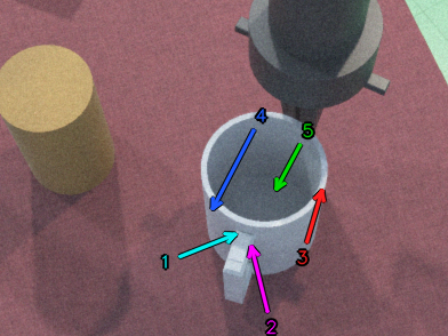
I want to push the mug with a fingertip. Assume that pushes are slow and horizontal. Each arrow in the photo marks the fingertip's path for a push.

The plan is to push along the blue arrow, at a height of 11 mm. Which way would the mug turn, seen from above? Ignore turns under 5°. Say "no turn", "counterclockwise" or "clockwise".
counterclockwise
